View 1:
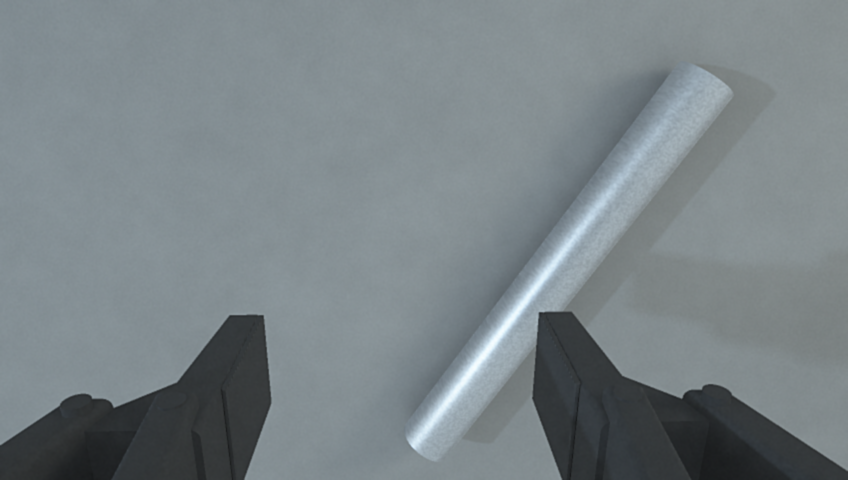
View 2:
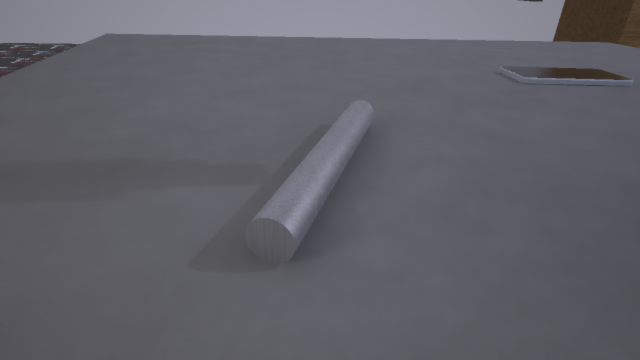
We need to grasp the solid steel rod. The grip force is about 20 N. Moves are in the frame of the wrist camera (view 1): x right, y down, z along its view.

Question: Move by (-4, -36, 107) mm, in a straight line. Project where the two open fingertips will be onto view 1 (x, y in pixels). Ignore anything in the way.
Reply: (326, 218) and (476, 218)

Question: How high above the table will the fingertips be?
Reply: -14 mm

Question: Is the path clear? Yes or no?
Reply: No
